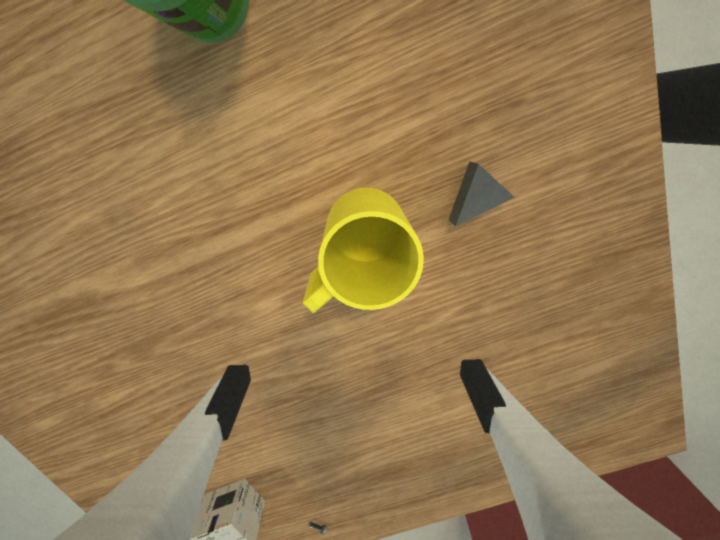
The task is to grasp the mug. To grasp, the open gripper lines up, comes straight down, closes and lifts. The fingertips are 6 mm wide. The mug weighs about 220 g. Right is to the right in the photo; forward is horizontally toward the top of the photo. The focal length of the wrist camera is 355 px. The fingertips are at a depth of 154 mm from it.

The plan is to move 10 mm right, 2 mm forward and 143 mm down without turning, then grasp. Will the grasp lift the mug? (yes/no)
yes

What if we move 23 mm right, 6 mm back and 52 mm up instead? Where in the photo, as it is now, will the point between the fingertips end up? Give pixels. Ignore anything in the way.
[433, 495]

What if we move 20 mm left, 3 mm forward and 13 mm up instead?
[304, 385]

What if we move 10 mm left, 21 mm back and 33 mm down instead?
[336, 363]

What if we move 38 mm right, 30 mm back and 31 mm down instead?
[423, 377]
